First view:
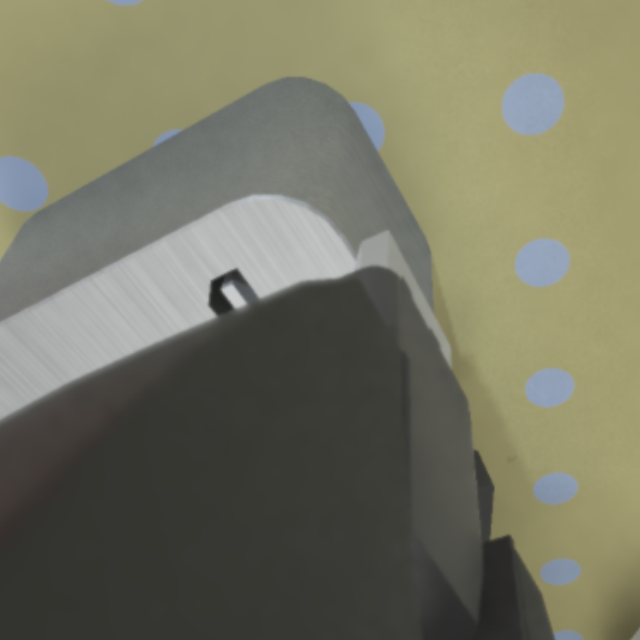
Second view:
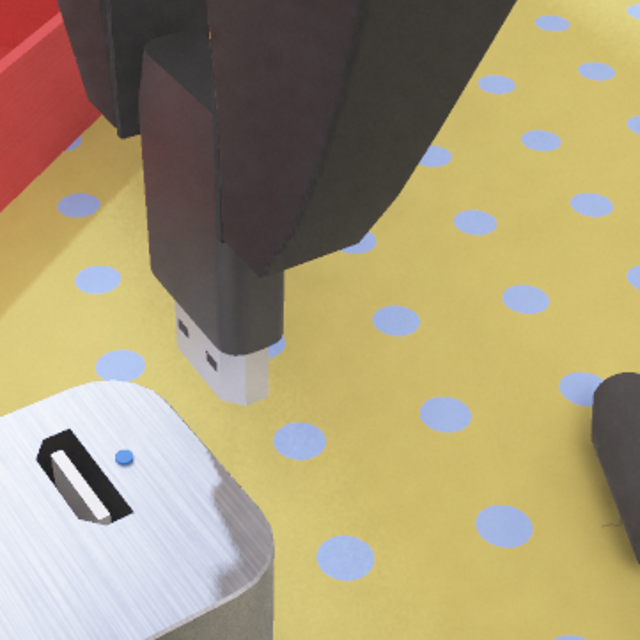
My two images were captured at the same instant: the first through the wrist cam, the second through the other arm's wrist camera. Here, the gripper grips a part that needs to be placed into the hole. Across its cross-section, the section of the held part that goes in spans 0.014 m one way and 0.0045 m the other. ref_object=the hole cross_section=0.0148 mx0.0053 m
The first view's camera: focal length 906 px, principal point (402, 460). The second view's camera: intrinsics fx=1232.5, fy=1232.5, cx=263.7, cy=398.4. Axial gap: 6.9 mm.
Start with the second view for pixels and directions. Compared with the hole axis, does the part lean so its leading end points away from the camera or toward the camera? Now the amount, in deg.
0°

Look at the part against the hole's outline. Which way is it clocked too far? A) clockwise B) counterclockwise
A

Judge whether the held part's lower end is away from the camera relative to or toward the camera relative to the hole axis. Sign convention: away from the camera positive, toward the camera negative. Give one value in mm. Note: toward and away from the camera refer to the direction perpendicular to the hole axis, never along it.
8

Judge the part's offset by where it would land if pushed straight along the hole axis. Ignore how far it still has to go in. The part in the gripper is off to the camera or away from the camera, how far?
Away from the camera, 8 mm.

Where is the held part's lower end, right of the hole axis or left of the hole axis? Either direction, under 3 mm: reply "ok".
Right

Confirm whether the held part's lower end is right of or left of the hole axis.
Right
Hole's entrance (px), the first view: (256, 331)
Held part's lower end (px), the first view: (399, 298)
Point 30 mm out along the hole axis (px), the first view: (213, 538)
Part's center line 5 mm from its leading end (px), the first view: (399, 327)
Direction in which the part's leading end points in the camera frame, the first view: [0.00, -0.68, 0.73]
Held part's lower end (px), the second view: (217, 367)
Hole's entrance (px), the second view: (78, 478)
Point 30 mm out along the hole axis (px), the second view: (45, 248)
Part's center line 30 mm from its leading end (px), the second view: (209, 122)
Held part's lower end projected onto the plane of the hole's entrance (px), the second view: (218, 413)
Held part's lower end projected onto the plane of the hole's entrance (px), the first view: (399, 260)
